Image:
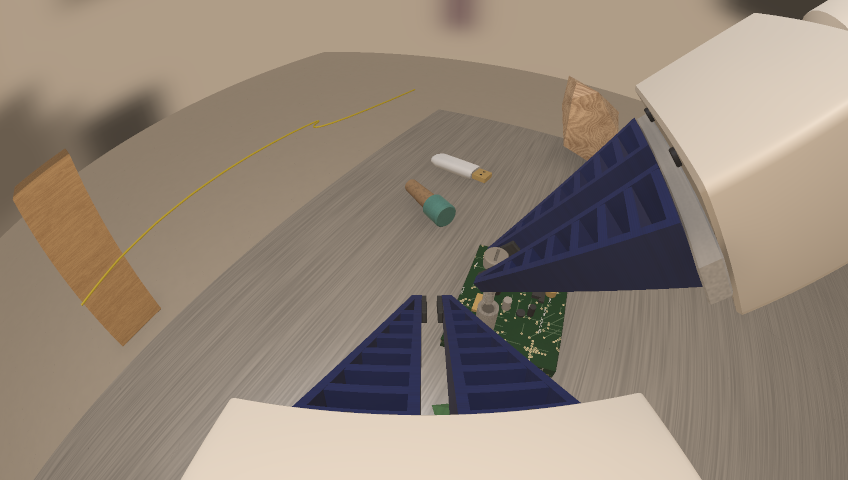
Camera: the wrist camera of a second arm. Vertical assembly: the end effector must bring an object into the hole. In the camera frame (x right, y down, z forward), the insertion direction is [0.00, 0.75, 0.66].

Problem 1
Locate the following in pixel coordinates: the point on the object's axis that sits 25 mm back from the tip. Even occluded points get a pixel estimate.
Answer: (496, 259)

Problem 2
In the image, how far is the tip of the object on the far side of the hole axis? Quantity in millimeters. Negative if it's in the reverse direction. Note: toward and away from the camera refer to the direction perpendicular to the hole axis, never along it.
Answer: -0.4

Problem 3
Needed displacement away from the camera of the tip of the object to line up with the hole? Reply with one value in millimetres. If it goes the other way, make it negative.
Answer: 0.4

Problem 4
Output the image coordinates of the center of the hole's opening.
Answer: (488, 307)

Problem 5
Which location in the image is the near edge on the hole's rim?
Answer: (487, 312)

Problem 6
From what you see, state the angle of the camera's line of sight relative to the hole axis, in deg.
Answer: 38°

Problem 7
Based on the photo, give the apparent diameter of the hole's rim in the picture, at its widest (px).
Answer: 12 px

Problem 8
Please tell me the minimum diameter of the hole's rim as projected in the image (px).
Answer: 10 px

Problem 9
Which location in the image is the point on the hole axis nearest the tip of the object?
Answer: (490, 300)

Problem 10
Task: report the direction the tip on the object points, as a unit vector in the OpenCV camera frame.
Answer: [0.01, 0.74, 0.68]

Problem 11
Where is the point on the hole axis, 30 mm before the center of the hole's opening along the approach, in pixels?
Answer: (498, 258)

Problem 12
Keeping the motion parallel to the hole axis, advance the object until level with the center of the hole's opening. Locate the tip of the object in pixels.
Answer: (486, 307)

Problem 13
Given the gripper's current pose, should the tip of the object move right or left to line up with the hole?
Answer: right

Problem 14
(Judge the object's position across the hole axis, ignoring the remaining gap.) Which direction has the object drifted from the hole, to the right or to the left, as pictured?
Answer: It has drifted to the left.

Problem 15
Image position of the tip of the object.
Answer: (487, 300)
